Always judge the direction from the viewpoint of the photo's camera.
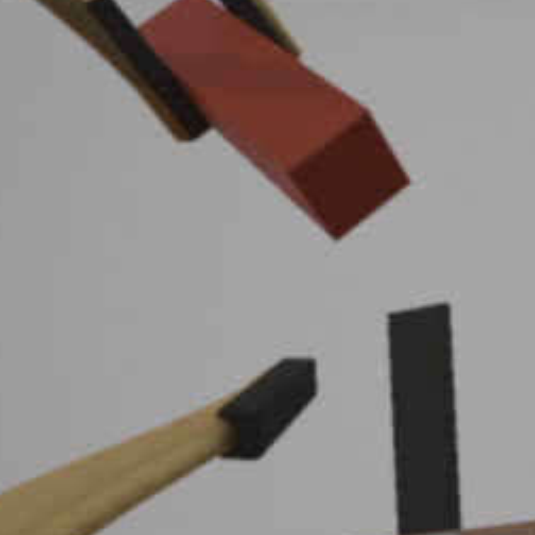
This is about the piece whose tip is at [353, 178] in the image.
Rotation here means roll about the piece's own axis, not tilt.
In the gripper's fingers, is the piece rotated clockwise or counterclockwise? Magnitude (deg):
0°
